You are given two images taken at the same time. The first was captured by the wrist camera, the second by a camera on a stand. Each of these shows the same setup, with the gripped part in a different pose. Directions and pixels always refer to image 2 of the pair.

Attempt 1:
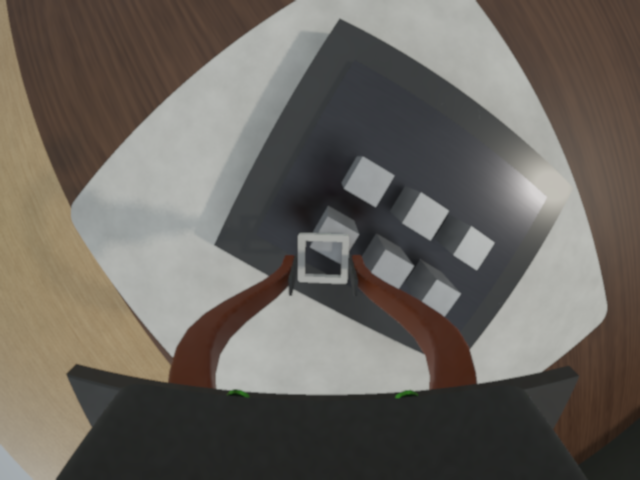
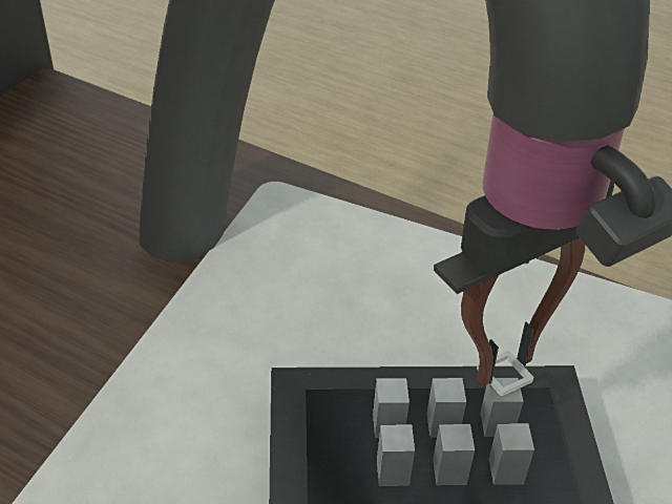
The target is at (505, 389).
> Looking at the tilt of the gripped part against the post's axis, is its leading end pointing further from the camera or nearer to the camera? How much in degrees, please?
Nearer, 1°
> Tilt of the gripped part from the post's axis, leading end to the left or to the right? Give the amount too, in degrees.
Left, 2°
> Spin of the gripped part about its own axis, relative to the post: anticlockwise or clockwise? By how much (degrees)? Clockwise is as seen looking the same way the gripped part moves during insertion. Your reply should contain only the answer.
Anticlockwise, 28°
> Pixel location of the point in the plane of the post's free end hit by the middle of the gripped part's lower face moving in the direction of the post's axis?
(504, 376)
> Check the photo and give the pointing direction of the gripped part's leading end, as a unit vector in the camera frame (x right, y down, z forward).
[-0.07, 0.73, 0.68]
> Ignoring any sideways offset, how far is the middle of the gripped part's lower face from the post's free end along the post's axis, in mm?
1.8 mm

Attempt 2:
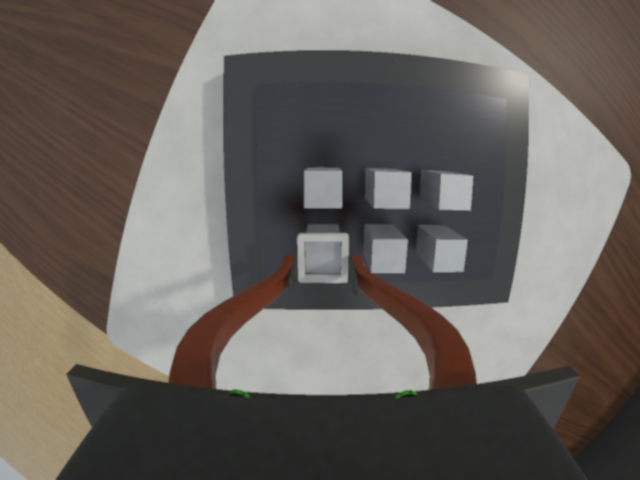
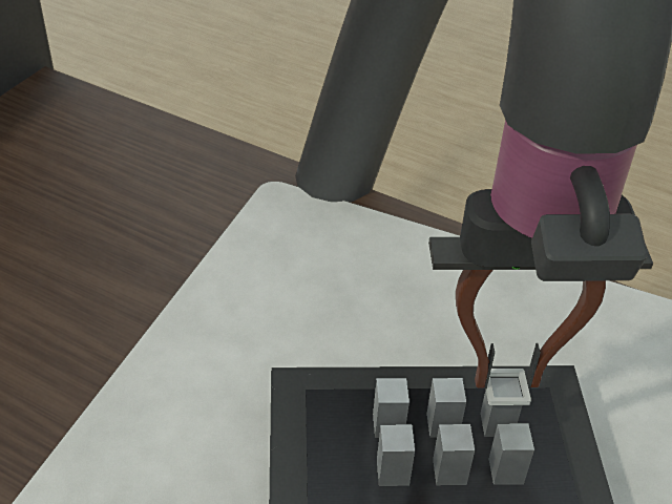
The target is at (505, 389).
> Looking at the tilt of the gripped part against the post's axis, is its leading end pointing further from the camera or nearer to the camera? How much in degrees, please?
0°
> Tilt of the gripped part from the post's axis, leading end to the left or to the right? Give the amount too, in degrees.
0°
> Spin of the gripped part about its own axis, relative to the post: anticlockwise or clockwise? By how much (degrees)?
0°
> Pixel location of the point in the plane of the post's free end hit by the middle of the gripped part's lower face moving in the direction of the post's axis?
(505, 389)
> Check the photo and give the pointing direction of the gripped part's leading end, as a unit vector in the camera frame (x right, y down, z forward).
[-0.03, 0.73, 0.69]
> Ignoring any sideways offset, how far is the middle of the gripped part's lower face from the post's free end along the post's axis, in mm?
1.1 mm

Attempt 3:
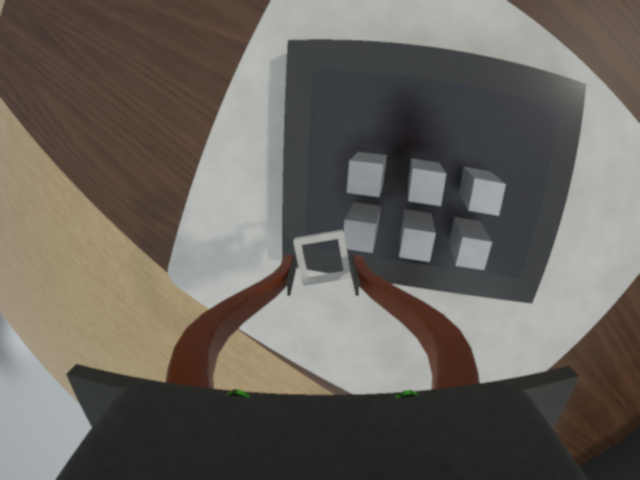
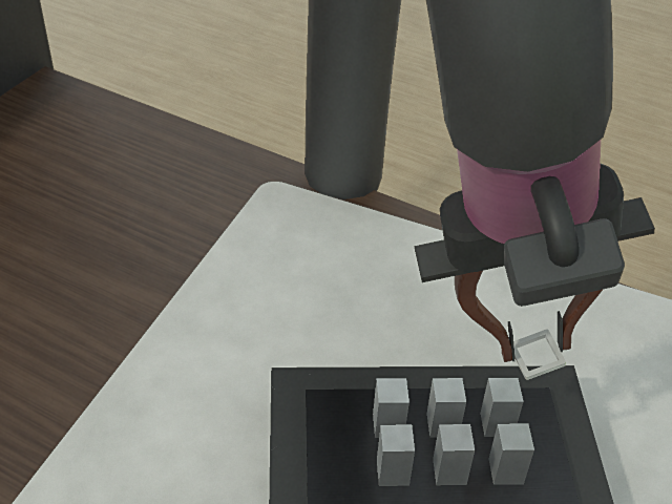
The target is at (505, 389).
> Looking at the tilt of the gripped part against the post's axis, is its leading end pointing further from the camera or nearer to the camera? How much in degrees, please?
Further, 14°
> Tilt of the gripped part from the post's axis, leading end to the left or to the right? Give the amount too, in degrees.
Right, 9°
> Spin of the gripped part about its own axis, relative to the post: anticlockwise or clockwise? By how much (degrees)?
Anticlockwise, 14°
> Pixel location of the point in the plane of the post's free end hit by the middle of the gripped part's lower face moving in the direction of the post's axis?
(528, 387)
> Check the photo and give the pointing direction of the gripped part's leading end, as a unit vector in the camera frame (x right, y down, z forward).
[0.19, 0.59, 0.78]
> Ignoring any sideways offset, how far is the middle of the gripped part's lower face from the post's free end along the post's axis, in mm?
33.4 mm

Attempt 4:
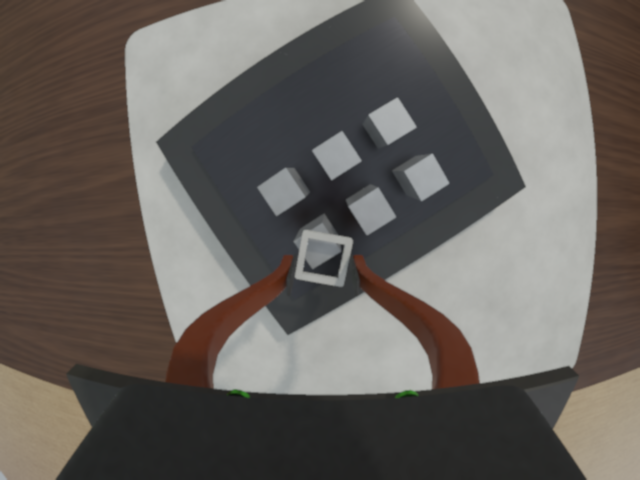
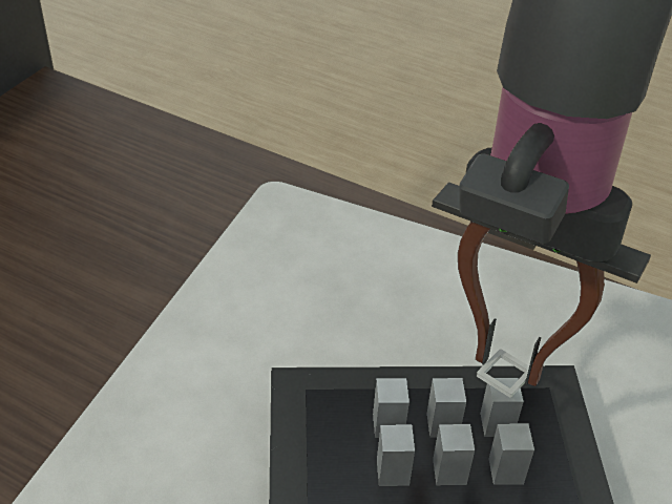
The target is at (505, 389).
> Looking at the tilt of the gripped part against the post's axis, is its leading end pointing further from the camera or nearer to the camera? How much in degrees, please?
Further, 1°
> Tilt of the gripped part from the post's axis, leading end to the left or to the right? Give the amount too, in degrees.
Right, 2°
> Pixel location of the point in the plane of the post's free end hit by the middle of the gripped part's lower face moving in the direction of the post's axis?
(502, 382)
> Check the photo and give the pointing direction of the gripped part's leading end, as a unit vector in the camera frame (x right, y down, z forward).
[0.01, 0.72, 0.69]
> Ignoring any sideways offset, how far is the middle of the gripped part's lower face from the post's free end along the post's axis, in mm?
8.8 mm
